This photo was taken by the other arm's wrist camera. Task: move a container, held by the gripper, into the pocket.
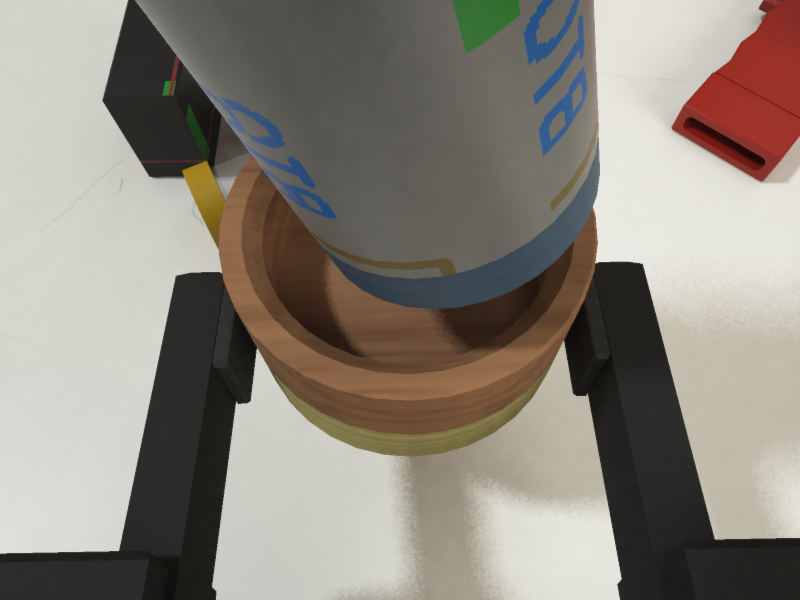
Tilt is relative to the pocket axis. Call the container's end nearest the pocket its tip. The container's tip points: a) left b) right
b
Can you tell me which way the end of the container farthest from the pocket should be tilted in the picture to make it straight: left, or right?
Right
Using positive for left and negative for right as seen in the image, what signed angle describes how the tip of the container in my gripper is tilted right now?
-16°
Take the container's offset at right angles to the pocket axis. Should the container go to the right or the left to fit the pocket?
It should go to the left.
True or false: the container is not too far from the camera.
True
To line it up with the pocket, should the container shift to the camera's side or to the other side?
the other side
